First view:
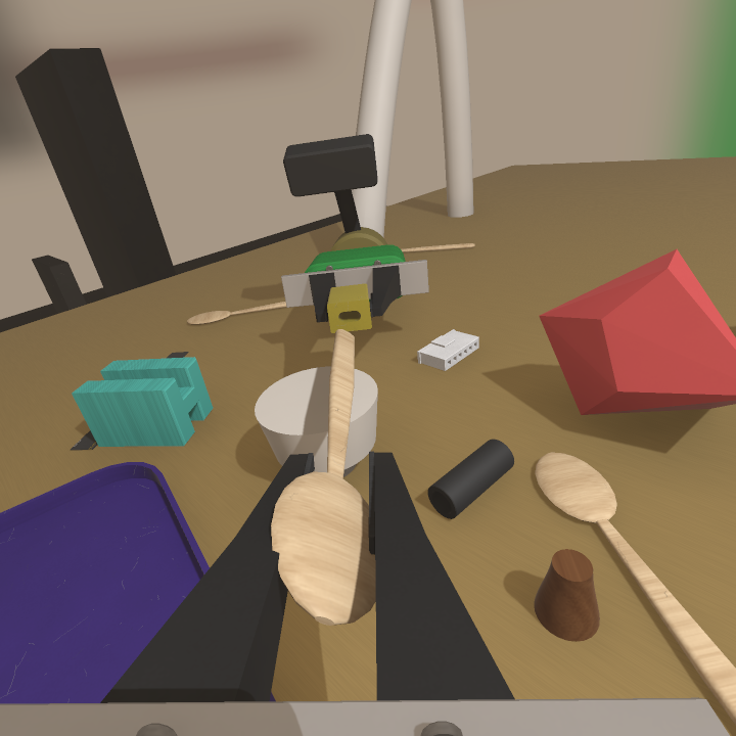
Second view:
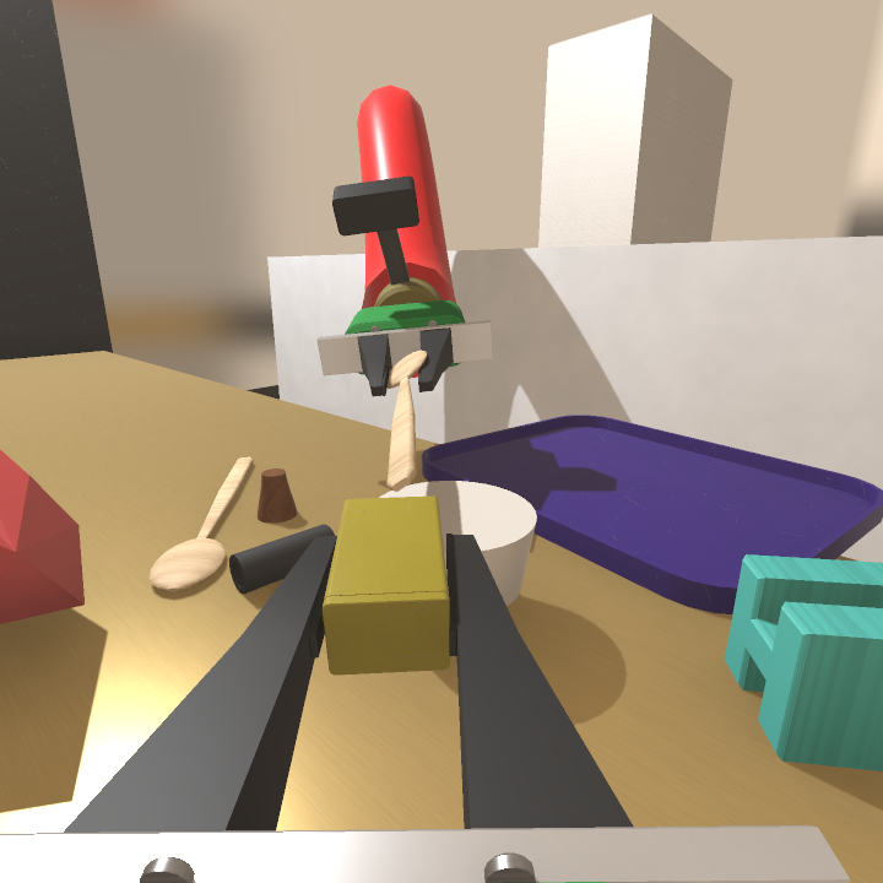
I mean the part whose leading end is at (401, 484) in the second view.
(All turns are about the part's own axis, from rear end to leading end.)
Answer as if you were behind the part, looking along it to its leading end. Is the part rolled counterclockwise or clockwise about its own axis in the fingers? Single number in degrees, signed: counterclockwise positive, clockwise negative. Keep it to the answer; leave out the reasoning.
-31
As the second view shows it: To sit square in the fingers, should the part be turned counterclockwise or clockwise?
clockwise
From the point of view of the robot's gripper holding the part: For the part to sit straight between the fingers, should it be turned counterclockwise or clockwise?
counterclockwise
